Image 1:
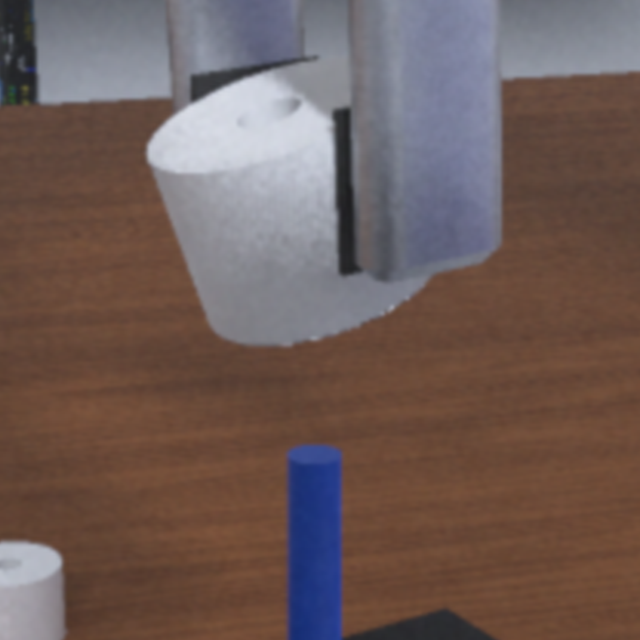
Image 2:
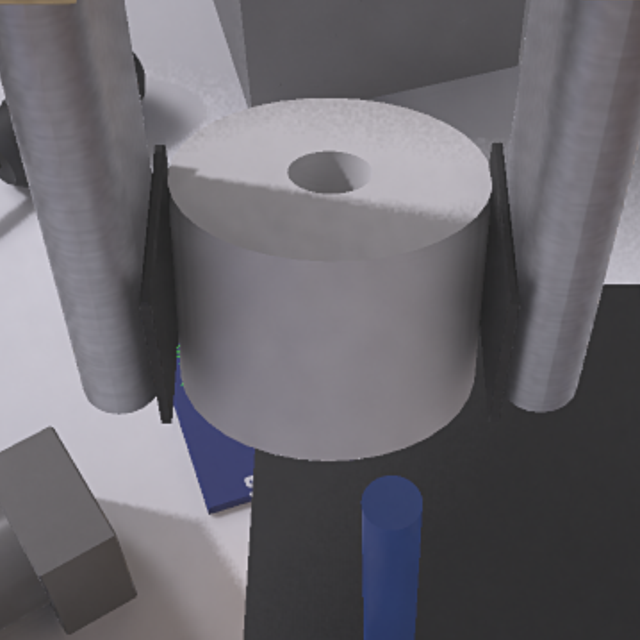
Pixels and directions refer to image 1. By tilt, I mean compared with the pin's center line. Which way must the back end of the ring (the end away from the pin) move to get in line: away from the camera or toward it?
Away from the camera
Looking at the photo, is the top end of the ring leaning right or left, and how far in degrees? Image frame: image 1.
Left, 17°
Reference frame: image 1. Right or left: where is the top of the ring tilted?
left
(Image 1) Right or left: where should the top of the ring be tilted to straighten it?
right
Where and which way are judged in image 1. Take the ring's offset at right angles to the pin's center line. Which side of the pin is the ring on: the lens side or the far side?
the lens side
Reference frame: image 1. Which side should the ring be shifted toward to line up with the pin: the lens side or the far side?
the far side
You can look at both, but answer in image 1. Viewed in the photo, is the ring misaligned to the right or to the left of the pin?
Right
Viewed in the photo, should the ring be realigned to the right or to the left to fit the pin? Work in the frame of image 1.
Left
